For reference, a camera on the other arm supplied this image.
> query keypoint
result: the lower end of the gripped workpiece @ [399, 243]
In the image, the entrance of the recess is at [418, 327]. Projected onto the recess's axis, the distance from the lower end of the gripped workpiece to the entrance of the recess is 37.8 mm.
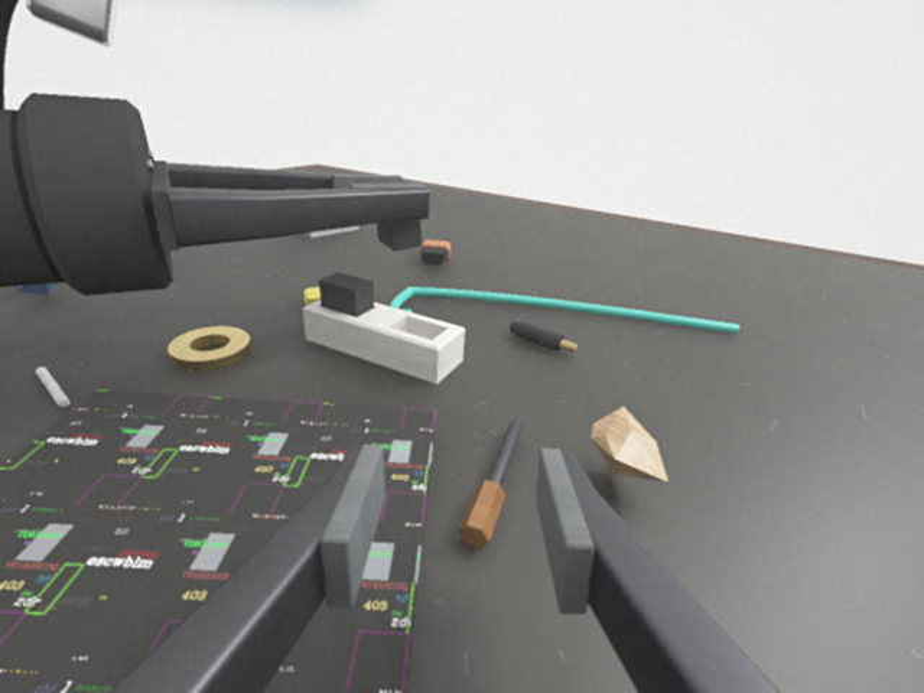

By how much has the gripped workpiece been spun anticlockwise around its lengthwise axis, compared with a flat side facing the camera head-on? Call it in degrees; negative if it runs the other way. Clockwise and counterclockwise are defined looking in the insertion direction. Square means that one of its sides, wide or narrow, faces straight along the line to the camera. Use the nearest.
20
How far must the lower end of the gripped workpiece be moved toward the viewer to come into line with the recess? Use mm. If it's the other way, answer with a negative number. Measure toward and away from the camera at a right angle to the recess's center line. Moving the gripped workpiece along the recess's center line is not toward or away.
37
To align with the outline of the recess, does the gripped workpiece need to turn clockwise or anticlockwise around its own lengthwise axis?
anticlockwise
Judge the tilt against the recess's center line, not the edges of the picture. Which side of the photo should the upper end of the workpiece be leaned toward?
The right.
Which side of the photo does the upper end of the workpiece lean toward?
The left.
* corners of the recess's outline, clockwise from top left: [387, 327], [406, 315], [449, 327], [432, 340]
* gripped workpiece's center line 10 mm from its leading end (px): [398, 226]
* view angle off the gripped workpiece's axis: 74°
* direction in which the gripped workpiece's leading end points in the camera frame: [0.04, 0.87, 0.49]
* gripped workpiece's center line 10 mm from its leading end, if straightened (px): [399, 226]
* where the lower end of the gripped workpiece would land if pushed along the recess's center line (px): [400, 301]
